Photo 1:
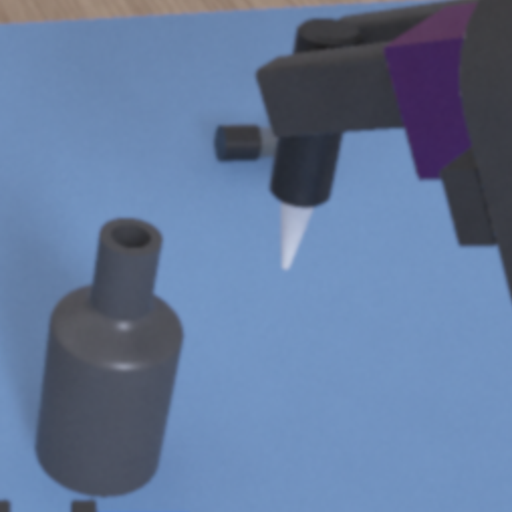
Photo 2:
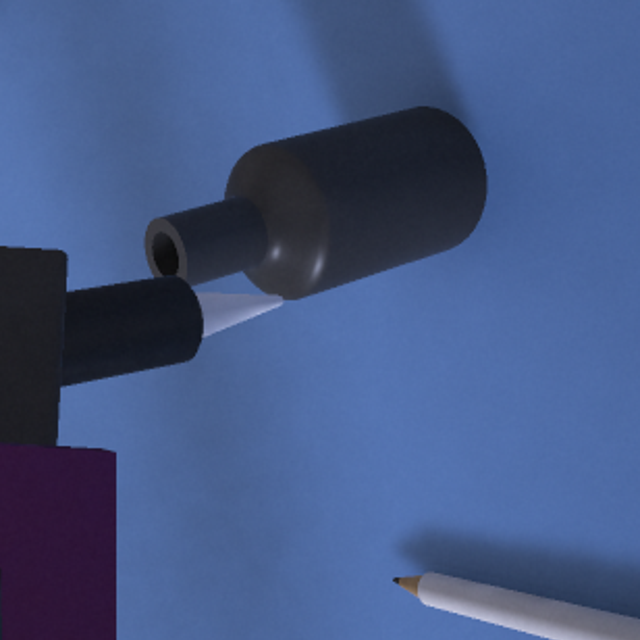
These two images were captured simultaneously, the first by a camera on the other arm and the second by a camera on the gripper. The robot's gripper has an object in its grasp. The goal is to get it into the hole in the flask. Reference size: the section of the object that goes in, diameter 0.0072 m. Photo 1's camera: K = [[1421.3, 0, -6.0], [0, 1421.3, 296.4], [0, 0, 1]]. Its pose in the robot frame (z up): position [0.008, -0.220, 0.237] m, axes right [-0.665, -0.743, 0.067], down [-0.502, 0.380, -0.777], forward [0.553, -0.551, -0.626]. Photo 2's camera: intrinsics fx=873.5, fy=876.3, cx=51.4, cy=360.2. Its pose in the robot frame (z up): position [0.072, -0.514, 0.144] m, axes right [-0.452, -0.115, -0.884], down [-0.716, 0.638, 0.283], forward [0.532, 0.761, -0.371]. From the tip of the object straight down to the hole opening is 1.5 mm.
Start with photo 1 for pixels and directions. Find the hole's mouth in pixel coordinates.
(131, 236)
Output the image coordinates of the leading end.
(285, 267)
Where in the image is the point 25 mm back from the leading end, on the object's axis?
(306, 157)
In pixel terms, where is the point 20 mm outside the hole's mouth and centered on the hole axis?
(143, 155)
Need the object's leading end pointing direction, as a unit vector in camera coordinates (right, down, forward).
[-0.05, 0.84, 0.53]
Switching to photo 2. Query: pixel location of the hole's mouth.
(165, 255)
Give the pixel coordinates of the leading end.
(280, 300)
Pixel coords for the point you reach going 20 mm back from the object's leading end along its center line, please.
(161, 321)
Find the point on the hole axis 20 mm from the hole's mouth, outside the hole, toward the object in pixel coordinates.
(66, 283)
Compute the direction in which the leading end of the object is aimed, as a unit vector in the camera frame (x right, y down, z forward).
[0.91, -0.17, 0.37]
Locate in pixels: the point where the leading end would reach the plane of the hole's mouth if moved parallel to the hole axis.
(288, 297)
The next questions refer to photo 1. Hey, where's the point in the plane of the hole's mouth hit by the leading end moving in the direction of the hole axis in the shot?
(284, 272)
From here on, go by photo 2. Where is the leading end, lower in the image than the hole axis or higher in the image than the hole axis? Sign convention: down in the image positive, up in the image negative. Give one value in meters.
0.0122
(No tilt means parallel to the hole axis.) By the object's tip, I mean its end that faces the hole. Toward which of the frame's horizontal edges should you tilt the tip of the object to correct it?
Toward the top edge
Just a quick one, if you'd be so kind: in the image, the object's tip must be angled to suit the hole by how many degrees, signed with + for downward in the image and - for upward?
-7°
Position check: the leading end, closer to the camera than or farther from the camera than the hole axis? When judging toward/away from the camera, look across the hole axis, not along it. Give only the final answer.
Closer
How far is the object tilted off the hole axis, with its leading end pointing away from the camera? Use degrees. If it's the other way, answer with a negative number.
0
